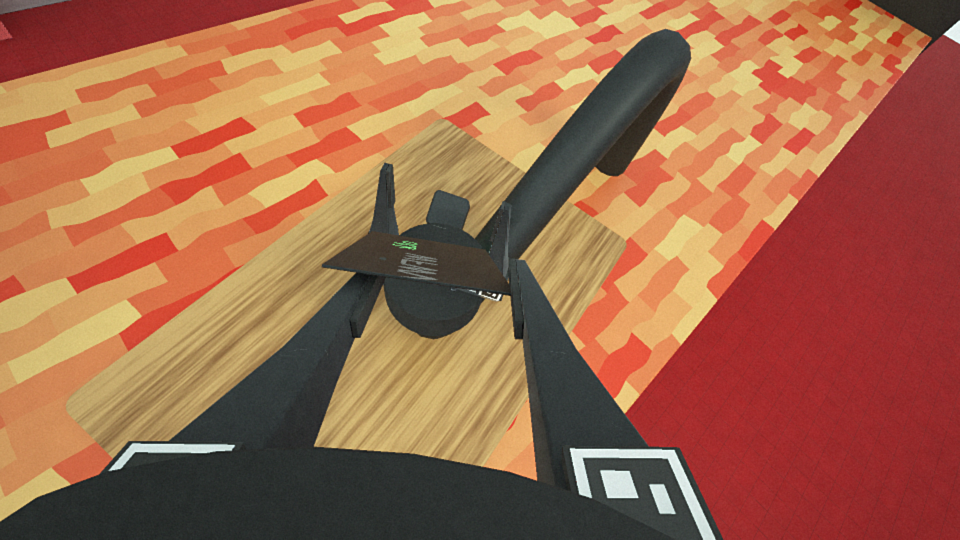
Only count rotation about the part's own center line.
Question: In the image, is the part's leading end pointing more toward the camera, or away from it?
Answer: away
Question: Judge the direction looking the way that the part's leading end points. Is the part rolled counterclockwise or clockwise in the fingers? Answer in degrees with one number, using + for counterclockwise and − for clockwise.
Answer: -10
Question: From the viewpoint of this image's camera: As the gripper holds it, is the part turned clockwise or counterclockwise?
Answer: clockwise
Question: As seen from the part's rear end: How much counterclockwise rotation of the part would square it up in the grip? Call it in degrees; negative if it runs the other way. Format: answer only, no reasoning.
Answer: 10
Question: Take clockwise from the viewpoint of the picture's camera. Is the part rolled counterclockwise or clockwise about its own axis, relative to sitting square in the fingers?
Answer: clockwise
